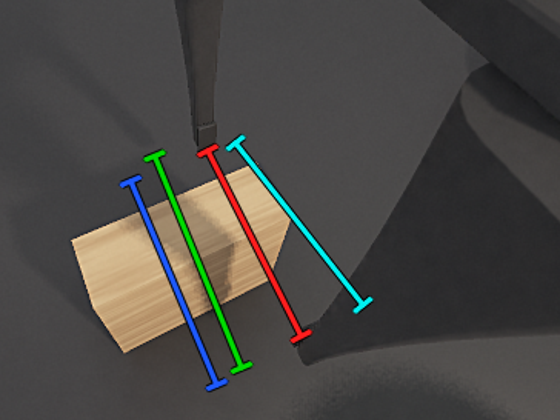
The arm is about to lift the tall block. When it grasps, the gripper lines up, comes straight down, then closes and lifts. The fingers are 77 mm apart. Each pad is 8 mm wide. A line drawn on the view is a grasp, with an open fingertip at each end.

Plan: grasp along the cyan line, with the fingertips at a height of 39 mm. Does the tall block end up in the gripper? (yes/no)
no
